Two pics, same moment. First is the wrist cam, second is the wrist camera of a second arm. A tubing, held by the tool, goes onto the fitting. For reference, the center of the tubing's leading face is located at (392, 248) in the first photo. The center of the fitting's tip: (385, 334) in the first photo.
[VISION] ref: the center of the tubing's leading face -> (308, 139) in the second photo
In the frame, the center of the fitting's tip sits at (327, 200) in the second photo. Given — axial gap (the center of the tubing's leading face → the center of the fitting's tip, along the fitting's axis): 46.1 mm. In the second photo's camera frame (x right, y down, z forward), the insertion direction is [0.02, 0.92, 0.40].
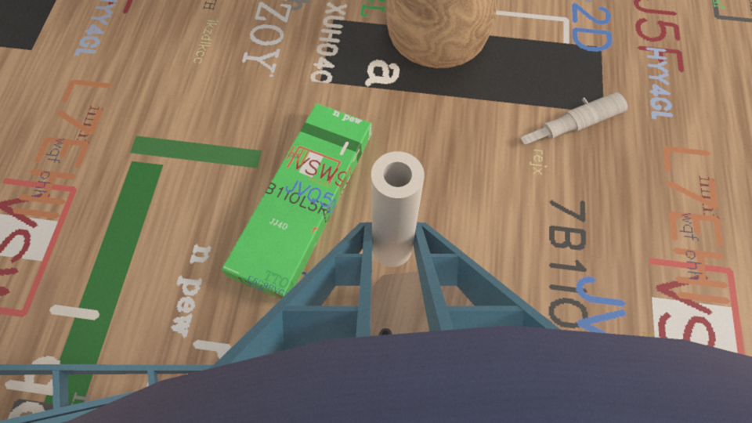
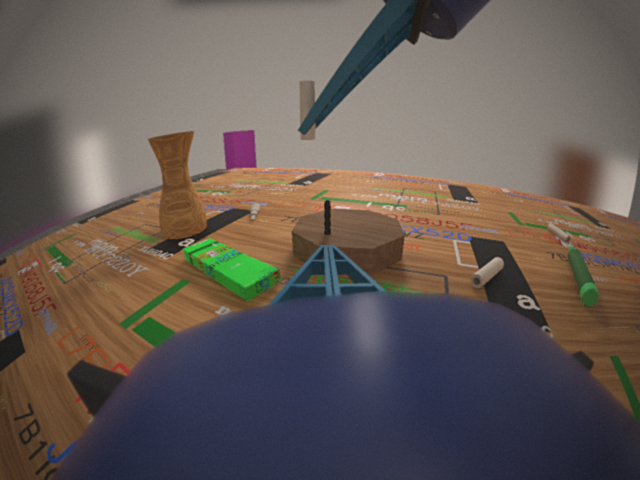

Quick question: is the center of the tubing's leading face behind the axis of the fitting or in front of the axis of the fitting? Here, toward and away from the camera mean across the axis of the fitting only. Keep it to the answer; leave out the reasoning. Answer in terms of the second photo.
behind
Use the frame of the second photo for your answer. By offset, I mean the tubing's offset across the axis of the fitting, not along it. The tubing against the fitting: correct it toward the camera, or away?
toward the camera
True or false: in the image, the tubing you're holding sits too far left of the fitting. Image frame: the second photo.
True
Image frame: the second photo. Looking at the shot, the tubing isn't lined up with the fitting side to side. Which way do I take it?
Right
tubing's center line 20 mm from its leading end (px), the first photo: (394, 220)
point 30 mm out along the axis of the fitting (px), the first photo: (387, 312)
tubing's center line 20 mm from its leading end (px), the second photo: (307, 113)
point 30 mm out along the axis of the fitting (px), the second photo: (326, 161)
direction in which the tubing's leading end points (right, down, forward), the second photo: [0.02, 0.92, 0.40]
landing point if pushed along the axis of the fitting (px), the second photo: (309, 199)
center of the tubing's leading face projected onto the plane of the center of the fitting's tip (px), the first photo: (388, 294)
